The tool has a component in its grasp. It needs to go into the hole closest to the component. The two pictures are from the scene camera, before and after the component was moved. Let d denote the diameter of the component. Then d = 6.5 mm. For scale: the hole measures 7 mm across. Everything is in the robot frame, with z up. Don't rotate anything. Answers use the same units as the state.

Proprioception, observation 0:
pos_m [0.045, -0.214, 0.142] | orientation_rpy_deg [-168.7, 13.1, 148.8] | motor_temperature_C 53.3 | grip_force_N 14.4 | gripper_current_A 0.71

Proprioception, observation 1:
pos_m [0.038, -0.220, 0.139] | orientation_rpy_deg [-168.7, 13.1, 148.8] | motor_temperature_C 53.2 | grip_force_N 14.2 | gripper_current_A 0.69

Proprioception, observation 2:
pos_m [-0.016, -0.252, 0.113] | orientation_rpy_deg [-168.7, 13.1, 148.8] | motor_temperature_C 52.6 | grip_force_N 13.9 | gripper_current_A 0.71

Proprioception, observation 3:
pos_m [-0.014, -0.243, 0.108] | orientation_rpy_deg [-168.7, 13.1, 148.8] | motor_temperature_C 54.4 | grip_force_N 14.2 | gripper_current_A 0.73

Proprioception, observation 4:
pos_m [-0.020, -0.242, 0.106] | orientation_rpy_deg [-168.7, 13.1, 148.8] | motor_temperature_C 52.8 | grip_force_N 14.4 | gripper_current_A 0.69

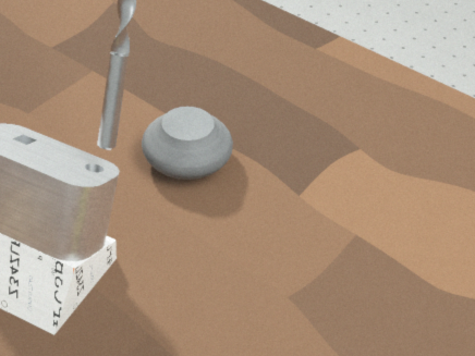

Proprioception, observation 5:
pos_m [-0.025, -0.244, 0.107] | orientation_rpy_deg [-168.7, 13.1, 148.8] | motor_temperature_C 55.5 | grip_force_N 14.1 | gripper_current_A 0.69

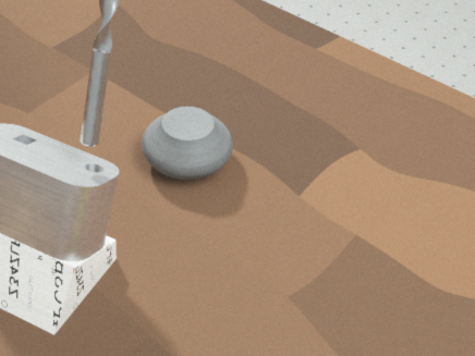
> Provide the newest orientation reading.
[-168.7, 13.1, 148.8]
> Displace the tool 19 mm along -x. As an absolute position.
[-0.044, -0.244, 0.107]
